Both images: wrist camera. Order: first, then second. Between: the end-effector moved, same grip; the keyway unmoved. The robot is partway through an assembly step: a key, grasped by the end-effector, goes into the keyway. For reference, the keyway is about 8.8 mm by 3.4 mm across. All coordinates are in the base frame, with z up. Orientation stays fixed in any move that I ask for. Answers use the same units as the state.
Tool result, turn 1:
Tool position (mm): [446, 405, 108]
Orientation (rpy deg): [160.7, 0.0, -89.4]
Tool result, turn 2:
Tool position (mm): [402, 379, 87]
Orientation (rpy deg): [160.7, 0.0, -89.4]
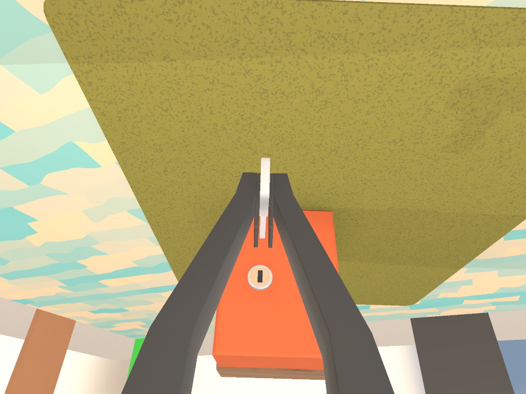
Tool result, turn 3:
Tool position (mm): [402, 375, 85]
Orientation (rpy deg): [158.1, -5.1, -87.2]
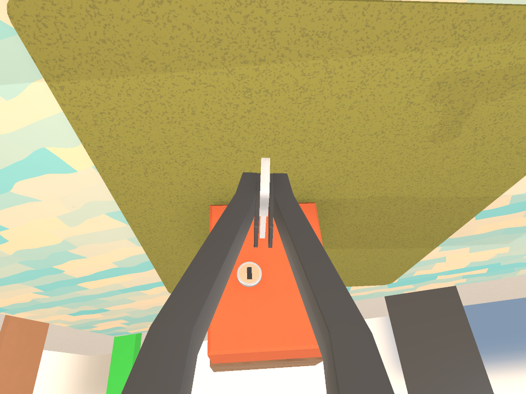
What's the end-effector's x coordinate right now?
402
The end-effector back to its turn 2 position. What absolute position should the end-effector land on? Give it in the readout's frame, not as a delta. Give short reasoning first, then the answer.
Now at [402, 375, 85]
Move by [0, 4, 2]
x: 402 + 0 = 402
y: 375 + 4 = 379
z: 85 + 2 = 87
So: [402, 379, 87]
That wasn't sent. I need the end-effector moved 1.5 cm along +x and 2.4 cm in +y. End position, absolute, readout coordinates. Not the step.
[417, 399, 85]
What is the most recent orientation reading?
[158.1, -5.1, -87.2]
